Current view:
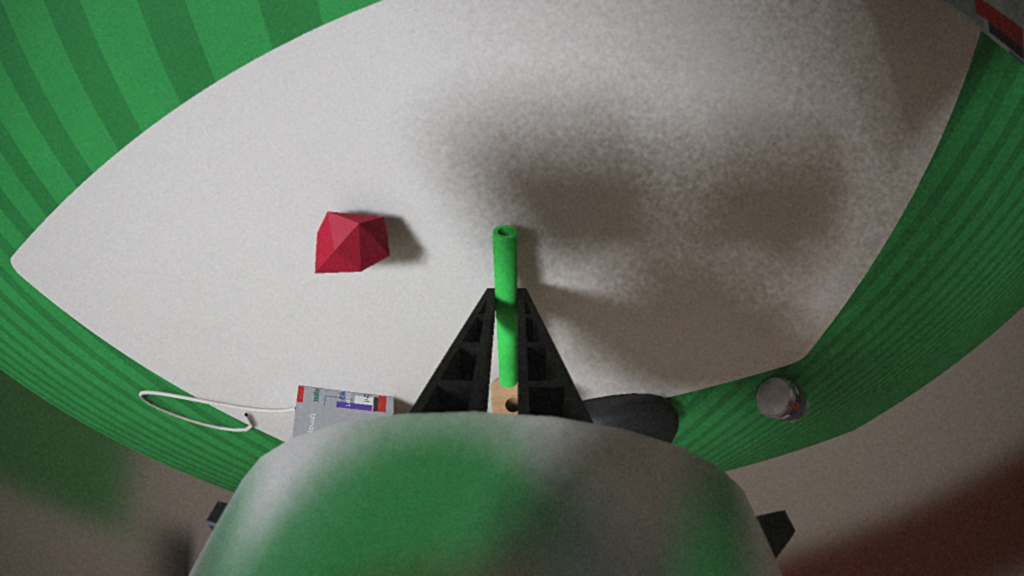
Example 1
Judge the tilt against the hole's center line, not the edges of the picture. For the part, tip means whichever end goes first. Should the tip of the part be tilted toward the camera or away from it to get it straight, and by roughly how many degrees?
Away from the camera, 12°
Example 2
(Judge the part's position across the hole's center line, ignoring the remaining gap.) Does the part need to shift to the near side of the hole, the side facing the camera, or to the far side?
far
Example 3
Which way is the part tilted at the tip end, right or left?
Left
